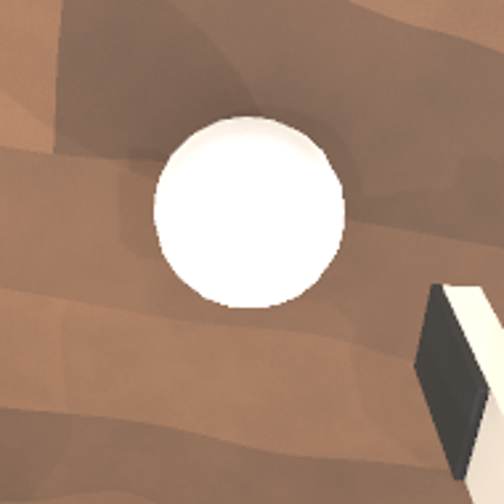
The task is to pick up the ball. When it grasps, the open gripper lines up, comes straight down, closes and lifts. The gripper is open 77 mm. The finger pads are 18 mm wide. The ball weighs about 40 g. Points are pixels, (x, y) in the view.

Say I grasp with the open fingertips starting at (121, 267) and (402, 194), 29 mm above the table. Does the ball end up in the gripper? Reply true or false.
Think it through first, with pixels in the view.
Way in: clear.
The fingers overlap it by 21 mm from their tips.
Width at the pads: 48 mm
Once gripped, the pads press on it about 10° from head-on.
Weight: about 40 g
Center of mass: (248, 211), 5 mm horizontally from the middle of where it's gripped
The pads can hold that.
Answer: true
